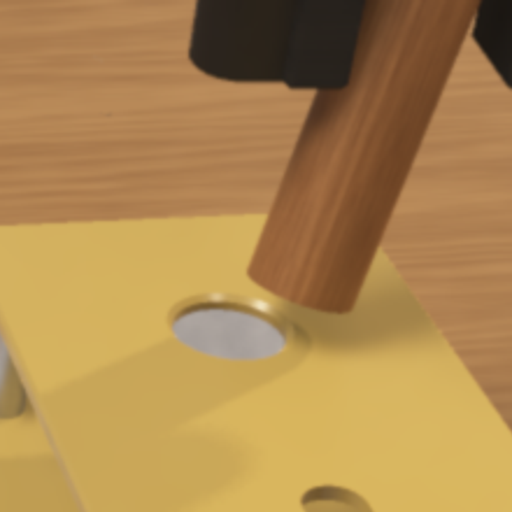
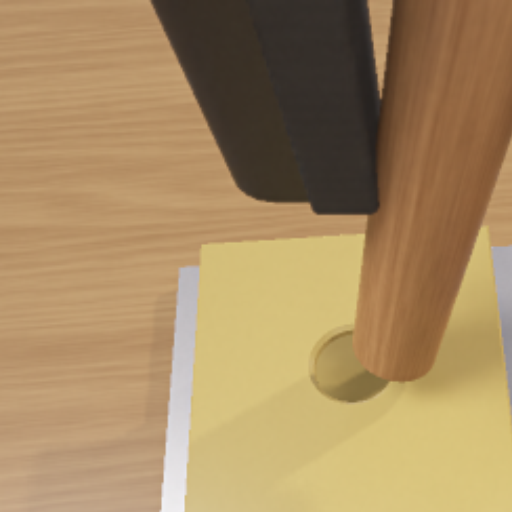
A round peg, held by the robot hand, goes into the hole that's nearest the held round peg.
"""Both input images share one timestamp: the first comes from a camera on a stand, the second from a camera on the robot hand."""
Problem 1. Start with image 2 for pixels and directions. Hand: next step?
Tilt the round peg's tail end 16.7° left and 5.6° to the near side, pivoting on its lower end. Shift the round peg 6.3 mm left and 2.0 mm to the far side. Then guide it straight in.

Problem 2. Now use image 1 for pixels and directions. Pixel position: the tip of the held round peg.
[299, 289]

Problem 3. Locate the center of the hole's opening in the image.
[230, 325]

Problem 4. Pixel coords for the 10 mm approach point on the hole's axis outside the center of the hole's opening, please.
[245, 240]

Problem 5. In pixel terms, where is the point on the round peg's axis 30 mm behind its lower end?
[413, 5]

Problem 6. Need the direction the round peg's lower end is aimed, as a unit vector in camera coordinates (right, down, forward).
[-0.28, 0.84, 0.45]

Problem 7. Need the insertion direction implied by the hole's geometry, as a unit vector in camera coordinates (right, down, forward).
[-0.05, 0.77, 0.64]

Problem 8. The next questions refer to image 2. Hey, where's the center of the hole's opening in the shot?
[353, 362]

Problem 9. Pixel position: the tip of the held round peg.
[395, 347]

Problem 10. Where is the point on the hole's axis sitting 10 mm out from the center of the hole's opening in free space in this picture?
[339, 320]

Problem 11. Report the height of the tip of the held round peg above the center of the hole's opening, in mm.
4.4 mm

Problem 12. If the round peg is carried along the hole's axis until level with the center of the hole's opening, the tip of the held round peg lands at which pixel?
[398, 364]

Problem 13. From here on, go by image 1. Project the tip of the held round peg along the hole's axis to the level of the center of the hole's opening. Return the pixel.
[292, 326]

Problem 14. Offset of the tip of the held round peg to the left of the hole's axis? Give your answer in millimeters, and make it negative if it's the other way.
-6.3

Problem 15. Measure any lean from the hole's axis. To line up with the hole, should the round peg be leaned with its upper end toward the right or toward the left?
Its upper end should be leaned toward the left.

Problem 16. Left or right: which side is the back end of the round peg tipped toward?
Right

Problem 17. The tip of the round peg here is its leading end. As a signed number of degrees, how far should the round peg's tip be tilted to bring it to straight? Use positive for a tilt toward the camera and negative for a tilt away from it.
-14.1°

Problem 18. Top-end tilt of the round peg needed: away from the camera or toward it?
The top end needs tilting 14.1° toward the camera.
